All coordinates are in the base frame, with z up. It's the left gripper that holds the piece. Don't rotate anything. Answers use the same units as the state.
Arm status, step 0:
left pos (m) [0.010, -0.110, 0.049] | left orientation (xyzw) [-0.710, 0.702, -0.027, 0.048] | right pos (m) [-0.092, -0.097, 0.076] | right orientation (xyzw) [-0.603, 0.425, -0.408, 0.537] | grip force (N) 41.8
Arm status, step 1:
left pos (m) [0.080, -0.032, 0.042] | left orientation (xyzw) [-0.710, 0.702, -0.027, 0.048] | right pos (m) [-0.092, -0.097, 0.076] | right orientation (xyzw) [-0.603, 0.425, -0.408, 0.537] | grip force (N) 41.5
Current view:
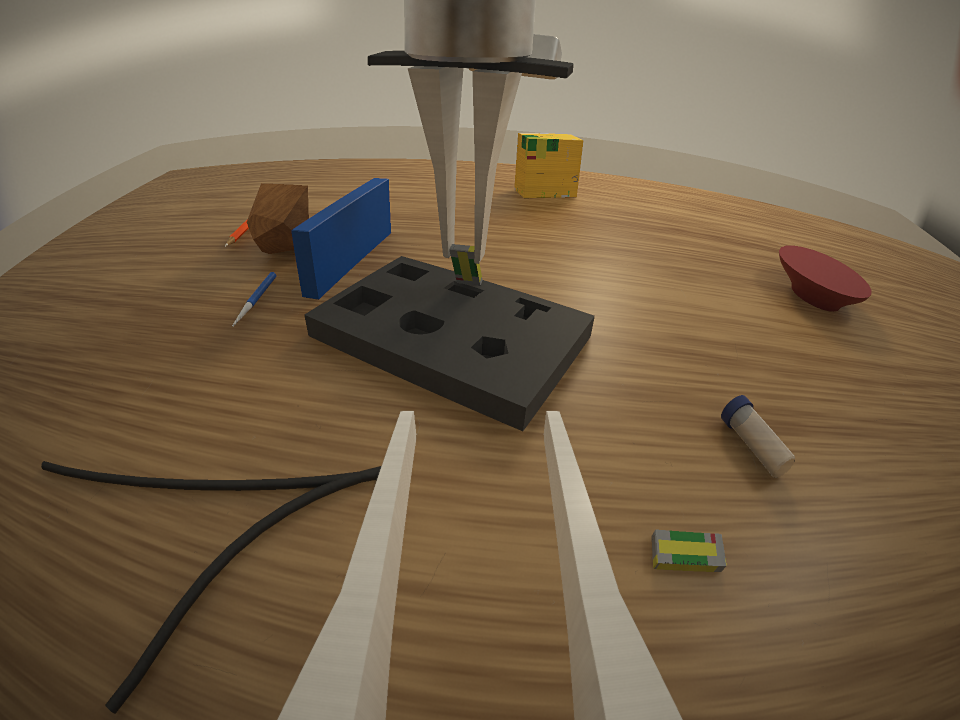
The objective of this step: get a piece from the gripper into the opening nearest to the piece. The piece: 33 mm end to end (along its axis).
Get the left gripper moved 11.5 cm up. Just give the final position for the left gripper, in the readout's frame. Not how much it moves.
[0.080, -0.032, 0.157]
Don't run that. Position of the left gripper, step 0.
[0.010, -0.110, 0.049]
